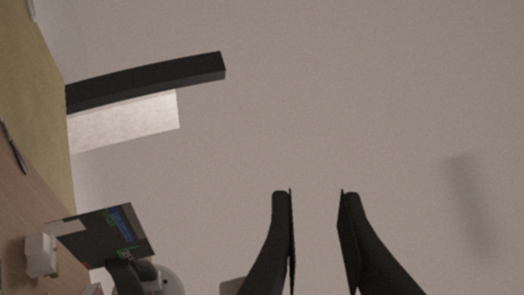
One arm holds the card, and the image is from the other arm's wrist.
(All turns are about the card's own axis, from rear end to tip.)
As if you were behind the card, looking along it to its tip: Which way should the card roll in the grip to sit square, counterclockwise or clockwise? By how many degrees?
Counterclockwise, 9 degrees
